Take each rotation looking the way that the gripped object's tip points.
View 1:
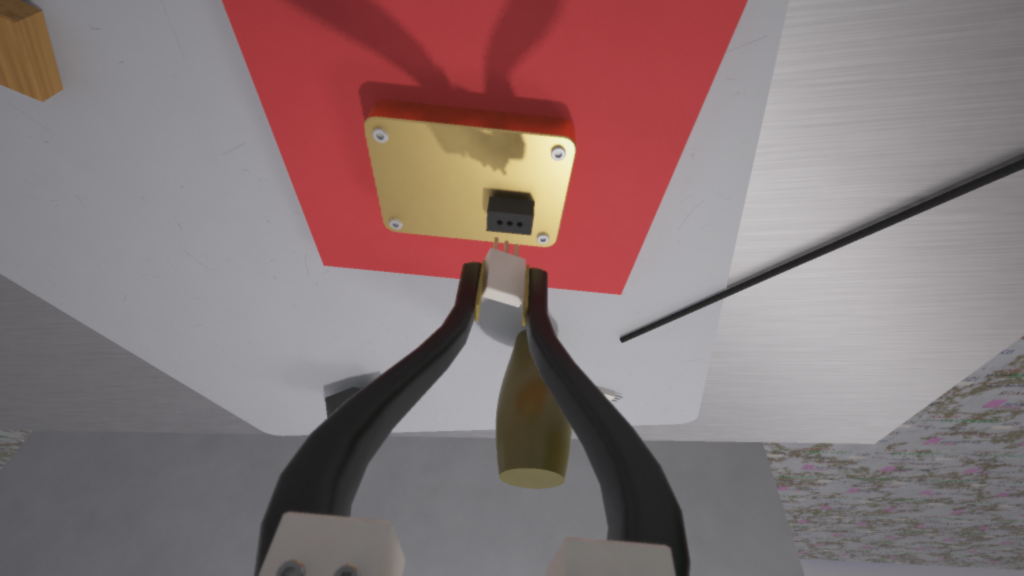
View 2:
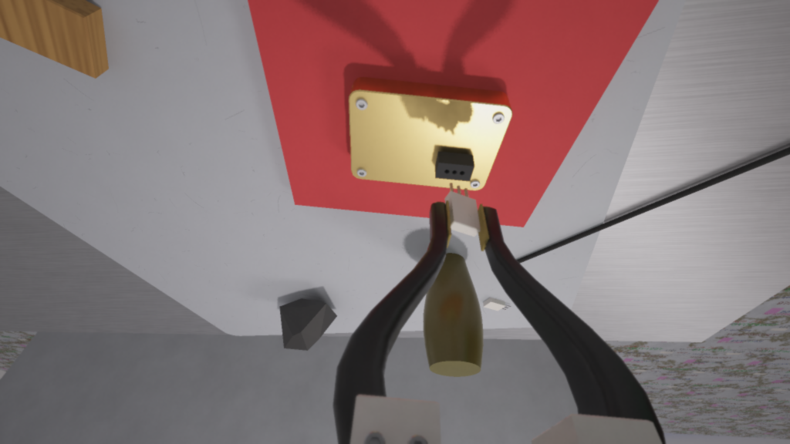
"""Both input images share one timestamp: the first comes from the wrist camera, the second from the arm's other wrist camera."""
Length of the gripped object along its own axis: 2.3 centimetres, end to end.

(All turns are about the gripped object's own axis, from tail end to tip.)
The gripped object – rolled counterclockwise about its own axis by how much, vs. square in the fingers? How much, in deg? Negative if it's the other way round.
-19
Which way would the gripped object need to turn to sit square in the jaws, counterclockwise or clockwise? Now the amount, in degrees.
19° counterclockwise
